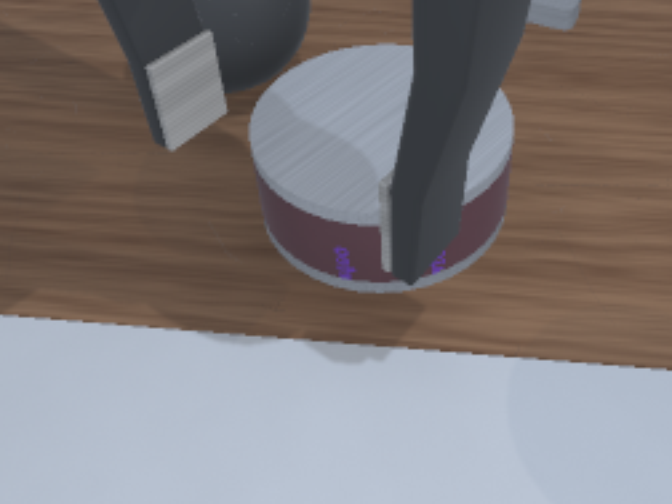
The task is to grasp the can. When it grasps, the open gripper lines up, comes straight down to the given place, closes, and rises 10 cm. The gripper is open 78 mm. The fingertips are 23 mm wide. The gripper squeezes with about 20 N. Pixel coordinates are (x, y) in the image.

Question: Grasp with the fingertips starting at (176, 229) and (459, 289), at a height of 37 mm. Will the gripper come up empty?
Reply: Yes
